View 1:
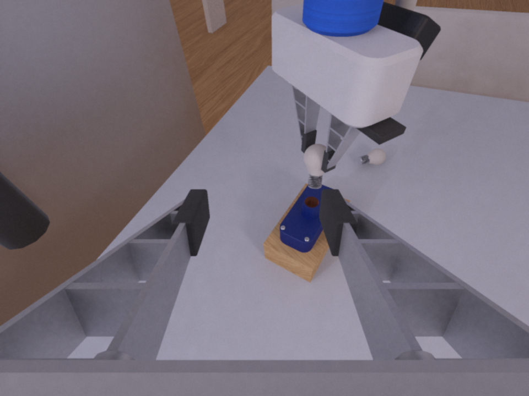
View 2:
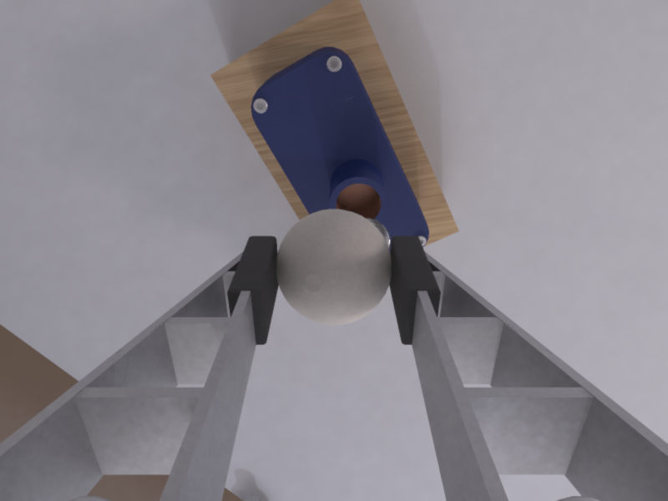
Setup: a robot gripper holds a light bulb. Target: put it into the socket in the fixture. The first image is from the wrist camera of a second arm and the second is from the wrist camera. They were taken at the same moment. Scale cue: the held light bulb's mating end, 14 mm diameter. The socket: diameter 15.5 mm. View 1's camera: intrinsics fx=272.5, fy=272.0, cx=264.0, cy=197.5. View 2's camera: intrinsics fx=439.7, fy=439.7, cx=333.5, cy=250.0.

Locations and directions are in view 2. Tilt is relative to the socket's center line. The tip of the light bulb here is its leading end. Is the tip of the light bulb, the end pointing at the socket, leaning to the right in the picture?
Yes
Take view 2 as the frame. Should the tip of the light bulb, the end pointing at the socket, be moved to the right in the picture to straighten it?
No
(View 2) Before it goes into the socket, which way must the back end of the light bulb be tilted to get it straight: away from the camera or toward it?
The back end must be tilted 18° away from the camera.
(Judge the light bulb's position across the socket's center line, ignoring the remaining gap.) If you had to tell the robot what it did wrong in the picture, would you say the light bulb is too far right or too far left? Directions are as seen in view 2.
I'd say it's too far right.
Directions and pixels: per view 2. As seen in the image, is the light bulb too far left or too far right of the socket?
Too far right
